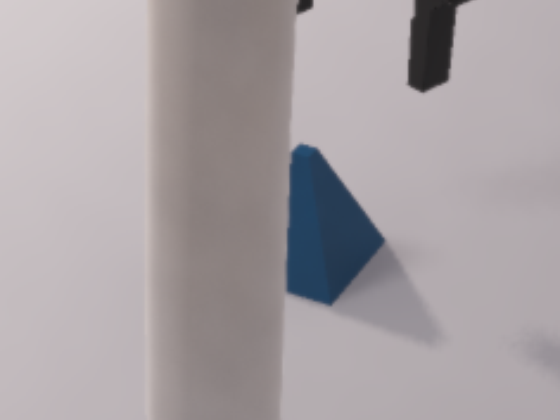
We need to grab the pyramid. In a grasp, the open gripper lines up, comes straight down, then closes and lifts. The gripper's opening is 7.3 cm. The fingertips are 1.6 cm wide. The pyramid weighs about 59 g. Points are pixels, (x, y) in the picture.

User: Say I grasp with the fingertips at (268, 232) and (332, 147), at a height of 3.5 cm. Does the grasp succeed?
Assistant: Yes
